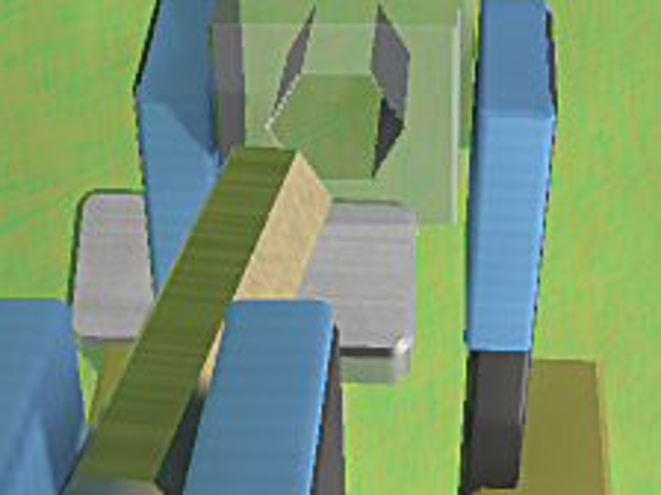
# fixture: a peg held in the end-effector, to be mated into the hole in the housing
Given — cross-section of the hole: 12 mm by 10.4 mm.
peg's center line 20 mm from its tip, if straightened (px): (241, 322)

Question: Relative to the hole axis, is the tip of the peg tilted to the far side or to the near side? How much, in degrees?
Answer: 11 deg to the near side

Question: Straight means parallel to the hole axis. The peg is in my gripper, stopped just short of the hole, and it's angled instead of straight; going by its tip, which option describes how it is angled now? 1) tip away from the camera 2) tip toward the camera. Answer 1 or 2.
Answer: 2

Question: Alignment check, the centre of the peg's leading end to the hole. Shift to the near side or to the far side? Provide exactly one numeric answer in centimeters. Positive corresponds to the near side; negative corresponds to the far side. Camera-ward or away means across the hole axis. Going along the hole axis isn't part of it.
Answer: -0.03
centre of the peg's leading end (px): (271, 192)

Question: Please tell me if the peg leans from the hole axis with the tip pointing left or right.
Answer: right

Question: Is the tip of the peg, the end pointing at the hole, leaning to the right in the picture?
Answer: Yes
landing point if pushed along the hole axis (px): (288, 117)
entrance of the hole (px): (336, 129)
